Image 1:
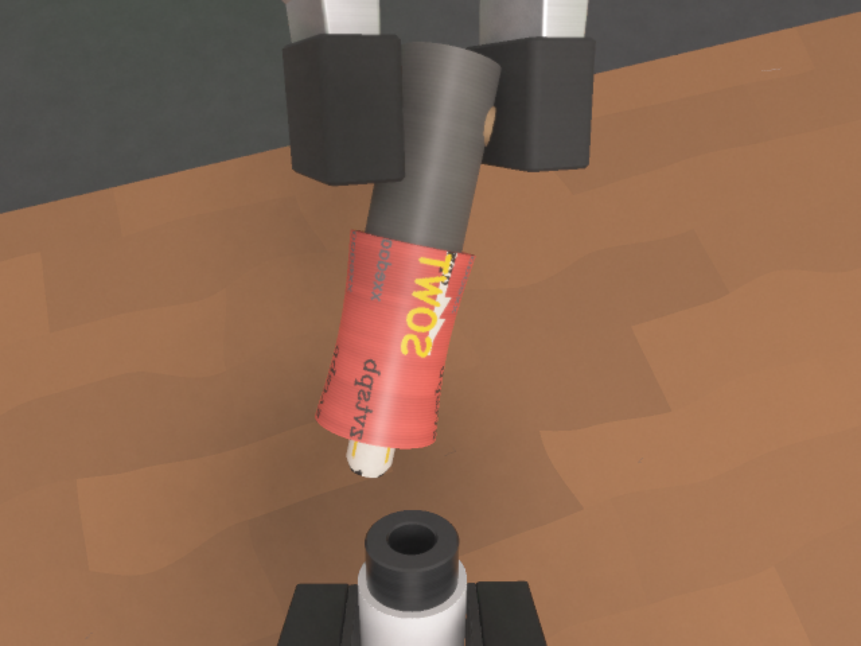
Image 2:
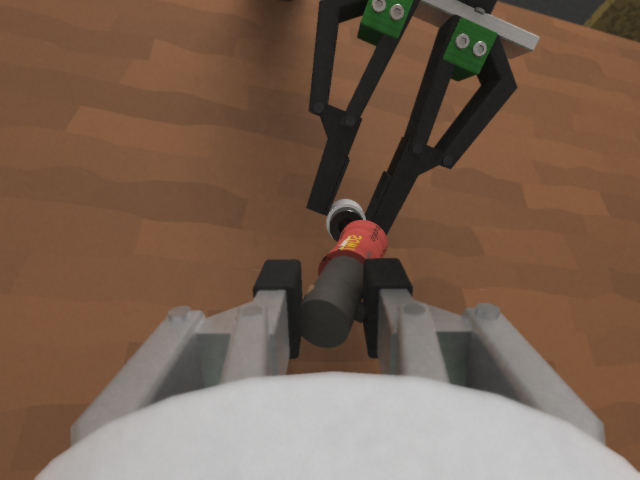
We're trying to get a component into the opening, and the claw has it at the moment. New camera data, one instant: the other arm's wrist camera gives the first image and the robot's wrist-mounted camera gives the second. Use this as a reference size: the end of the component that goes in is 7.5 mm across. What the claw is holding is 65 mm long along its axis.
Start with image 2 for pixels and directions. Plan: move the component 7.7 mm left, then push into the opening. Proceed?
Not yet. Swing the component's rear end 16° right and 7° up in the image, pivoting on its tip. Then make that move, and guide it straight in.
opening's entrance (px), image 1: (412, 537)
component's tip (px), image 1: (366, 470)
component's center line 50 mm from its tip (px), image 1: (430, 161)
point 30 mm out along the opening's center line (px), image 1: (410, 383)
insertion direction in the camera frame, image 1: [0.00, 0.93, 0.37]
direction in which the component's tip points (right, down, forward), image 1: [-0.21, 0.97, 0.15]
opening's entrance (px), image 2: (347, 227)
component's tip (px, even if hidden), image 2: (367, 236)
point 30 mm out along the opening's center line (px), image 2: (350, 245)
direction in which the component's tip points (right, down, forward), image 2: [0.29, -0.38, 0.88]
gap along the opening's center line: 15.7 mm
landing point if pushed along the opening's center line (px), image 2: (363, 227)
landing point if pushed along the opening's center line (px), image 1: (369, 548)

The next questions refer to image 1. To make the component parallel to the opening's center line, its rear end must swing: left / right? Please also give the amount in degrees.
left, 13°

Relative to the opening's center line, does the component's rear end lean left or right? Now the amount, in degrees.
right, 13°
